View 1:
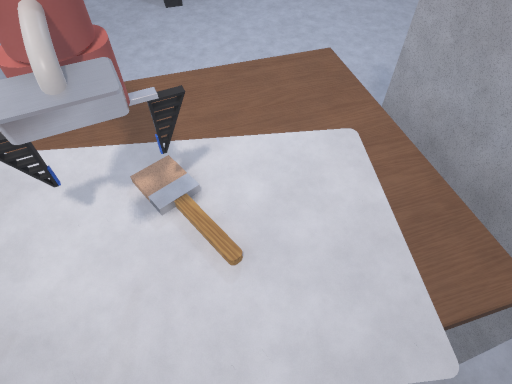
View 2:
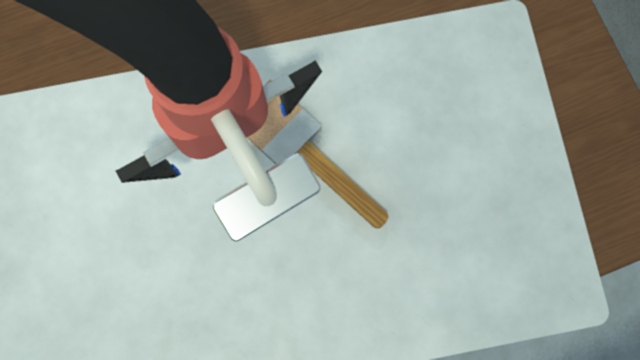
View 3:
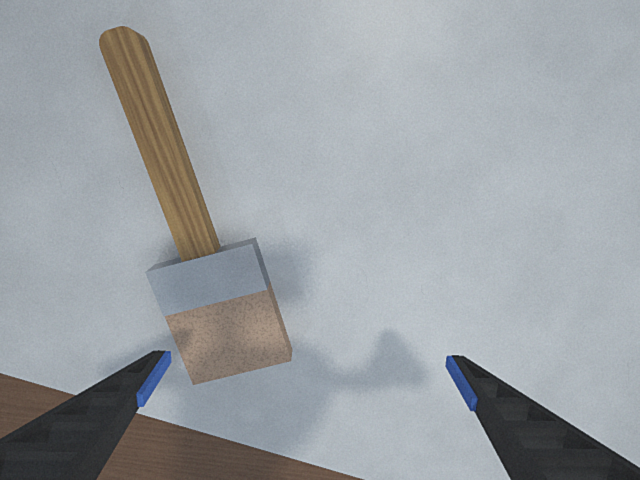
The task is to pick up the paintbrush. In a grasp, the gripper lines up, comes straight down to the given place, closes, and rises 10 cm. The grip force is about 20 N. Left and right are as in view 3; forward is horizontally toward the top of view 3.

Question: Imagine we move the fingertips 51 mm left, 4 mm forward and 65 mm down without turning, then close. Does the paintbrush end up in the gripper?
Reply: Yes.

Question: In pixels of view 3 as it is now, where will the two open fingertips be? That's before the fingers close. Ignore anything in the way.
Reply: (119, 283) and (314, 287)

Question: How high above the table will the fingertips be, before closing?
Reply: 7 mm

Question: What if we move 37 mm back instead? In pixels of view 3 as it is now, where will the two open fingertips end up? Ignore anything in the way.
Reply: (180, 436) and (437, 439)

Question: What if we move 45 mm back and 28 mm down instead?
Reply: (202, 405) and (419, 408)

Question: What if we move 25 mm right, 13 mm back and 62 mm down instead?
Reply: (260, 313) and (451, 316)
